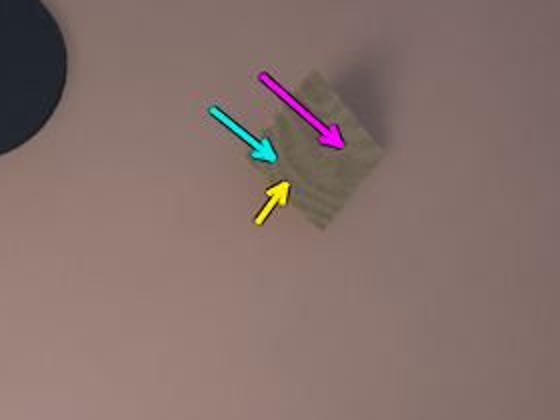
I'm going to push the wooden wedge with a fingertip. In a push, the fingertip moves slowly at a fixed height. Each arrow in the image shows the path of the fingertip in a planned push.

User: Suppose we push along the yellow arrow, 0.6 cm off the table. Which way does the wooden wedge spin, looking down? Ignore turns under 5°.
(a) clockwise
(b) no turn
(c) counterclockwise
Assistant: b
